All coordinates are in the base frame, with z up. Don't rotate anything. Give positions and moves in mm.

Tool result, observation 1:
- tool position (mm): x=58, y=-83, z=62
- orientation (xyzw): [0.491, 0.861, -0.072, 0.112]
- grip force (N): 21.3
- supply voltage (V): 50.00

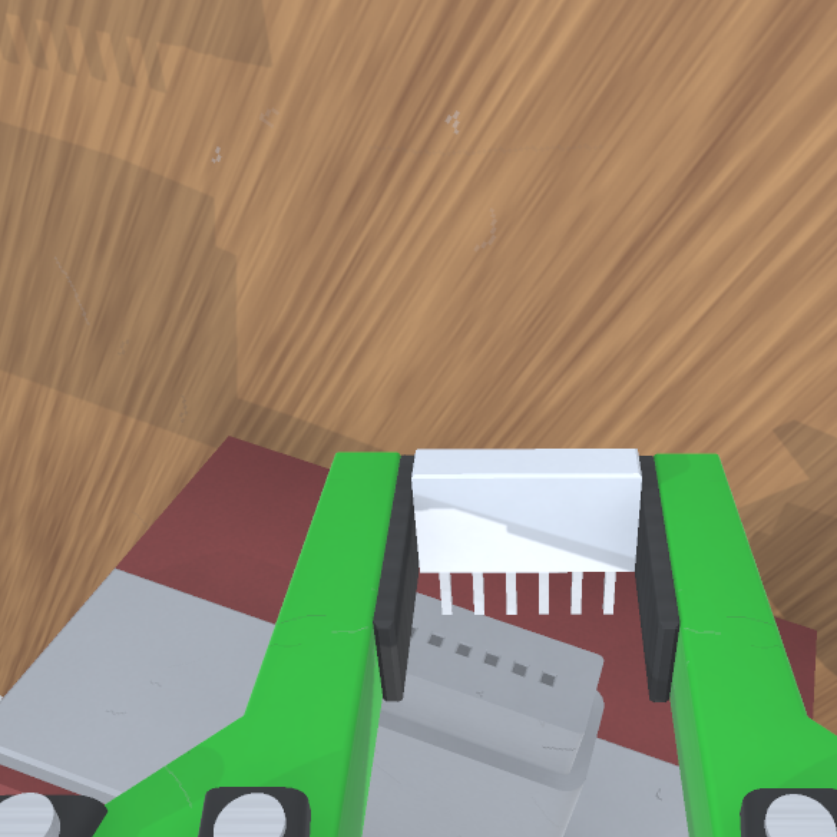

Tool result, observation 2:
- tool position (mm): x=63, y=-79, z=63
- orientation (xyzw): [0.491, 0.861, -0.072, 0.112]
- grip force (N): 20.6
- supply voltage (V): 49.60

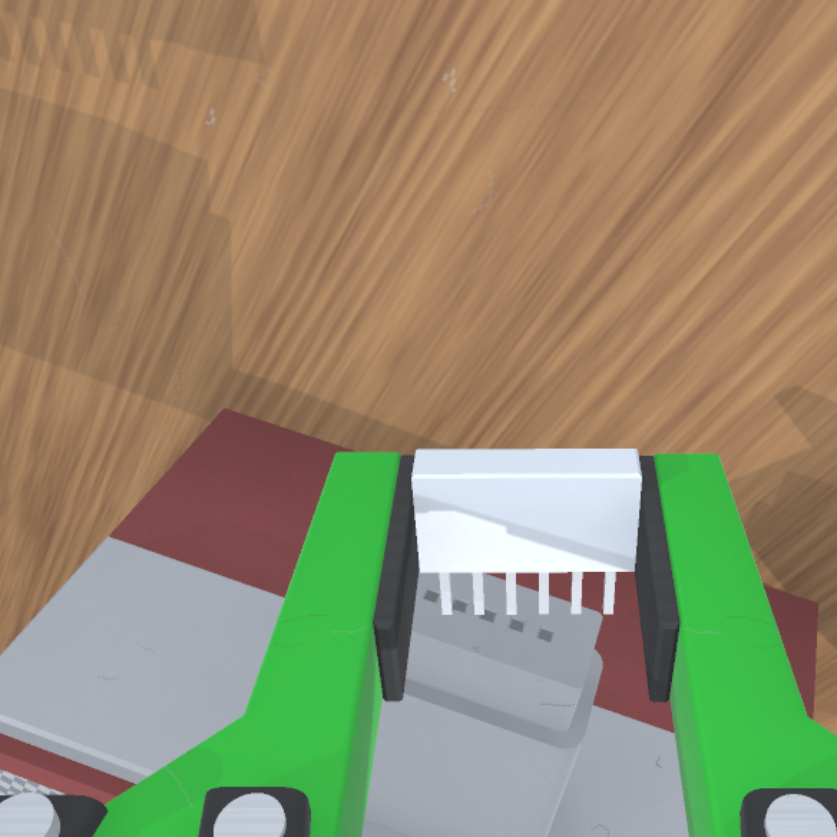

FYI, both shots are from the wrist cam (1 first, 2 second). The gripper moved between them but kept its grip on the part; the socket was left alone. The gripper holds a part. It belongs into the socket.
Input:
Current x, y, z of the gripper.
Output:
x=63, y=-79, z=63
